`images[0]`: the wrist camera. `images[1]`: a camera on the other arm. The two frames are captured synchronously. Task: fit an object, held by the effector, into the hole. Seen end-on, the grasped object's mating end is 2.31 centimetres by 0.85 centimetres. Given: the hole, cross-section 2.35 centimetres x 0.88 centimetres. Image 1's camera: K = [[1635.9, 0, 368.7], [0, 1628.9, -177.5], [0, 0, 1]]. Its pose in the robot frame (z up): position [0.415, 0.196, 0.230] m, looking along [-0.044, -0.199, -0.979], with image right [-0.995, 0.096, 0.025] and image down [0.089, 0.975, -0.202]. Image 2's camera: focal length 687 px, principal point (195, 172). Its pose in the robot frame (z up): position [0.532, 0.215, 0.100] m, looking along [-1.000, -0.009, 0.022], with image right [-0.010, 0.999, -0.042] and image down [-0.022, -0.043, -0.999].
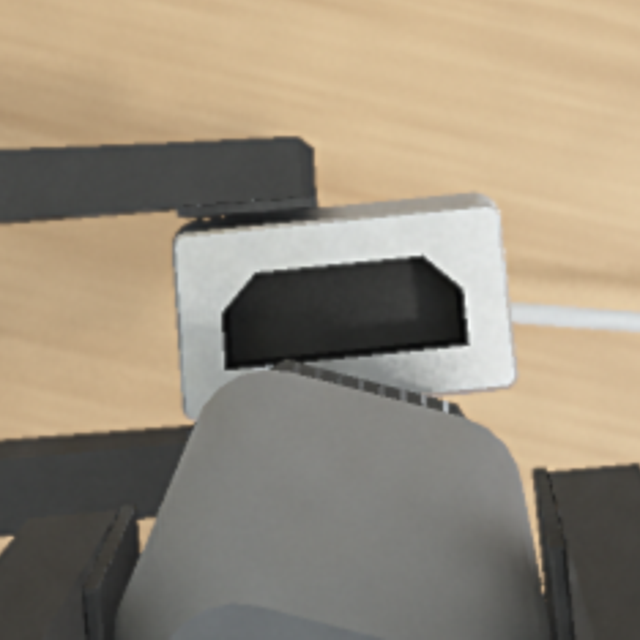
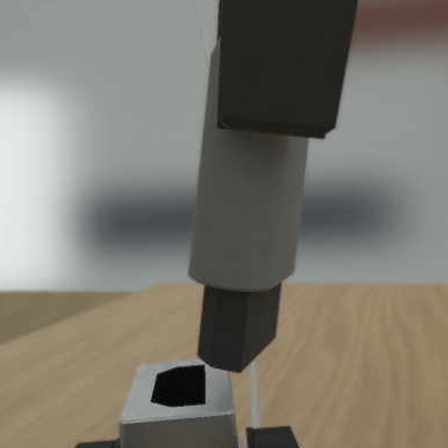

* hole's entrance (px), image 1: (343, 310)
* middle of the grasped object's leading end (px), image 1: (360, 425)
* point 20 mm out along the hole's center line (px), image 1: (343, 320)
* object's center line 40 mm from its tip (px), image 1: (342, 613)
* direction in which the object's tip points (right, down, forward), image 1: [0.03, 0.05, 1.00]
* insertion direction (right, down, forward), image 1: [-0.02, 0.25, 0.97]
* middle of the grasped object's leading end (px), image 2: (235, 350)
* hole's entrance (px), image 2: (179, 384)
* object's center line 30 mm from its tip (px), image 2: (254, 175)
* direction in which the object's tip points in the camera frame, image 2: [-0.10, 0.99, 0.04]
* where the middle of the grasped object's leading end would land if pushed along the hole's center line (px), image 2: (238, 378)
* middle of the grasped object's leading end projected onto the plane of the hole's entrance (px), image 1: (360, 420)
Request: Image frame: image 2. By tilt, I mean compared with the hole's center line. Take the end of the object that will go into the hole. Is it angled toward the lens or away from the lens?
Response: Away from the lens
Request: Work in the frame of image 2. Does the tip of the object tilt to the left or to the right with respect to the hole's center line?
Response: left
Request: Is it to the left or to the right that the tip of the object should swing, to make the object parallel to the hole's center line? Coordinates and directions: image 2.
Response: right
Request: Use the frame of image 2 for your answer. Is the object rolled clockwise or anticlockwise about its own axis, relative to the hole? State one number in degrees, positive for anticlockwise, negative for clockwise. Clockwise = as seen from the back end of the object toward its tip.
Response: -20
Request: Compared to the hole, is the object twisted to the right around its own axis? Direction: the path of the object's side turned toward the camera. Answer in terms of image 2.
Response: no
